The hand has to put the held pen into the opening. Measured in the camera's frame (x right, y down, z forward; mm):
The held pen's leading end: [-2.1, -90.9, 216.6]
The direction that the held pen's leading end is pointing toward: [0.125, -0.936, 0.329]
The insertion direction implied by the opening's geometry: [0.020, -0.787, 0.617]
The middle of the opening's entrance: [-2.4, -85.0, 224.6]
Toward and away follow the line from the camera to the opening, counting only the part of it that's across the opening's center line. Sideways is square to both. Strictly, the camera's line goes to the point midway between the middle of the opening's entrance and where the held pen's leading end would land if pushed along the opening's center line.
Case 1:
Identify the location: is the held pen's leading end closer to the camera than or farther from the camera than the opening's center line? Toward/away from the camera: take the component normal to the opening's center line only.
closer

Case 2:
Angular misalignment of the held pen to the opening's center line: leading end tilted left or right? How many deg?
right, 5.1 degrees

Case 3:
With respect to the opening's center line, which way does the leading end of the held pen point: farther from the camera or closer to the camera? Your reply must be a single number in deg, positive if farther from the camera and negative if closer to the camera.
-19.0
